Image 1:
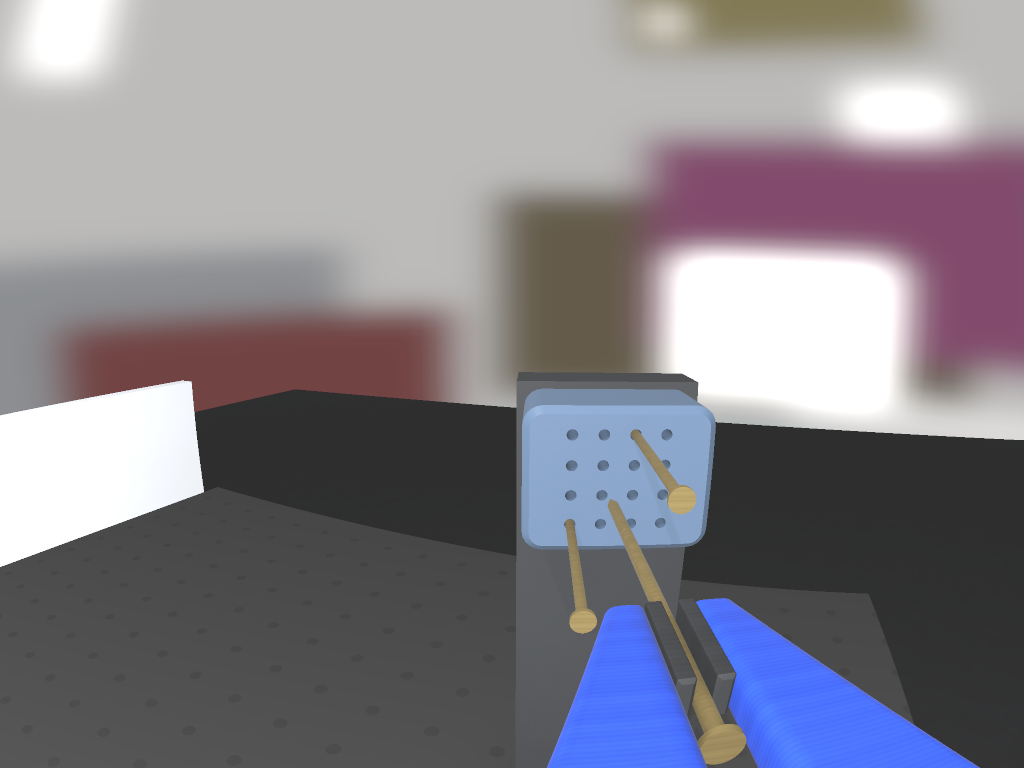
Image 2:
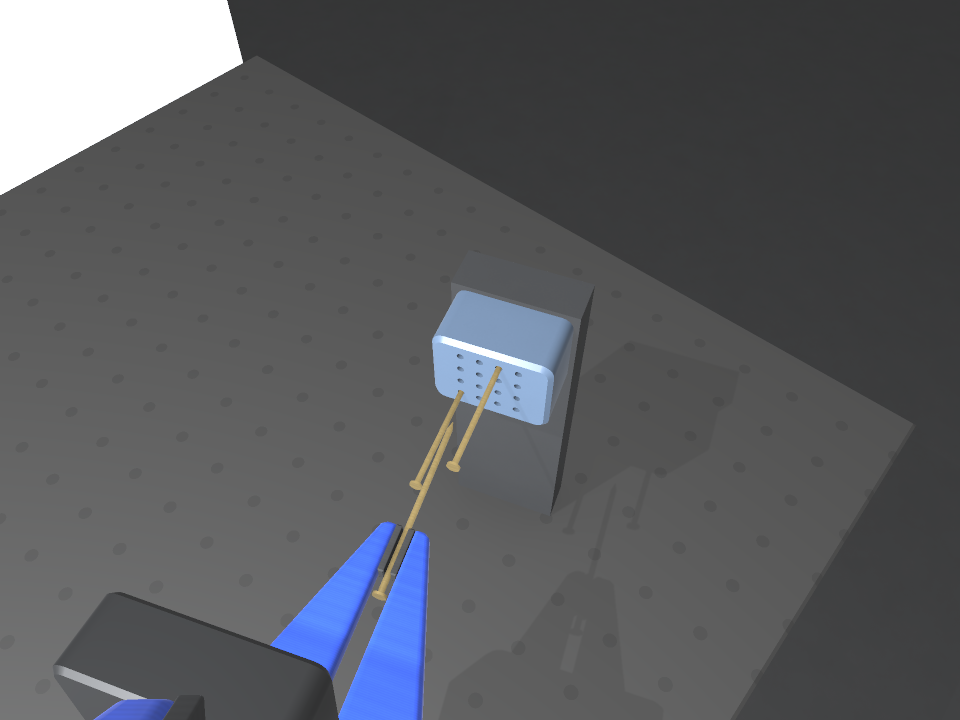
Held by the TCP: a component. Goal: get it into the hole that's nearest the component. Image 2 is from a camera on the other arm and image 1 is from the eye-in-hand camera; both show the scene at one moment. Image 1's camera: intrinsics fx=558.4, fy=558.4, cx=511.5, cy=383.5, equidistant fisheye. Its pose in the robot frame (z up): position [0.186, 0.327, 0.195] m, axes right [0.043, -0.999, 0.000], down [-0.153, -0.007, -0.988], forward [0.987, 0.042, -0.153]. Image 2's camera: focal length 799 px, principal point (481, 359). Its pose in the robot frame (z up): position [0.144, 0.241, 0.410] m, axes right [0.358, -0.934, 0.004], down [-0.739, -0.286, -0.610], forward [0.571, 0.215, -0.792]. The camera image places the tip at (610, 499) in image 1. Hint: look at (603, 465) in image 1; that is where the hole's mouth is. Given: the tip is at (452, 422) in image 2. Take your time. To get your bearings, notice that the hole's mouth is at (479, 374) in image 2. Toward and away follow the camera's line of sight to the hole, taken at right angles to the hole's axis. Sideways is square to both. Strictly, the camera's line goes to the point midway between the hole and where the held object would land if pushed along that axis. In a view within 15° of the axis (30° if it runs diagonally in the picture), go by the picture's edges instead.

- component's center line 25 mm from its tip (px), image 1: (634, 551)
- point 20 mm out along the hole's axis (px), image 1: (613, 492)
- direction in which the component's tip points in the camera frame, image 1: [0.00, -0.16, 0.99]
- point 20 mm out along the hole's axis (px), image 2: (460, 413)
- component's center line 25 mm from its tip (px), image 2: (429, 477)
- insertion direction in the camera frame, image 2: [0.36, -0.74, 0.57]
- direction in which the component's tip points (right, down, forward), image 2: [0.32, -0.75, 0.57]
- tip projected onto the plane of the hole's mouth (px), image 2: (476, 374)
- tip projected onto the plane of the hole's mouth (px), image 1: (598, 465)
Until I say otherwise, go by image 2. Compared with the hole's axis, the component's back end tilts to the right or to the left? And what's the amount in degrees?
2° right
